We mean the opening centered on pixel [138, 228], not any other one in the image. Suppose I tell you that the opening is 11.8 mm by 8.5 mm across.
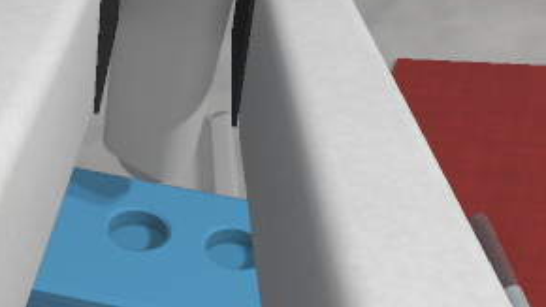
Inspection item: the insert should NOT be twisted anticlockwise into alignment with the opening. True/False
False
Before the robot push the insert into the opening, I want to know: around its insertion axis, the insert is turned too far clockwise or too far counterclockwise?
Too far clockwise
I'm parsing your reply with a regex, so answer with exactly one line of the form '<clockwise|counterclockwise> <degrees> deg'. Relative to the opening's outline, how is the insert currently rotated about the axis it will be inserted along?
clockwise 17 deg
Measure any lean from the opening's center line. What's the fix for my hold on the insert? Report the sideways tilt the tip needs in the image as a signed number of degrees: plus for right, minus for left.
4°
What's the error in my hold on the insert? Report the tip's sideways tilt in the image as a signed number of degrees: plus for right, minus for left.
-4°
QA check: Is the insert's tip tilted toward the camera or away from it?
The tip is tilted 6° away from the camera.
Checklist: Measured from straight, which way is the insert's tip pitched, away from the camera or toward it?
The tip is pitched 6° away from the camera.
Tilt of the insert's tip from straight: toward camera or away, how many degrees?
Away, 6°
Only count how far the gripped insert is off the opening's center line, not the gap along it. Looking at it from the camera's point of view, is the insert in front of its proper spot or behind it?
behind
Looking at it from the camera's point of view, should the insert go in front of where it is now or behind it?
front
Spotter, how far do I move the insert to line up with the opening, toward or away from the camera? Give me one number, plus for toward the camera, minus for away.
+6.6 mm
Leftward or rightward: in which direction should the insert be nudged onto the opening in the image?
Leftward
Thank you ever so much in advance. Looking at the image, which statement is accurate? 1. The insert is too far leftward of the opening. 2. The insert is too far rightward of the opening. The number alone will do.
2
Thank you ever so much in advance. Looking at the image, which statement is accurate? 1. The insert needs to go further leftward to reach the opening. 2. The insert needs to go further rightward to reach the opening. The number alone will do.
1
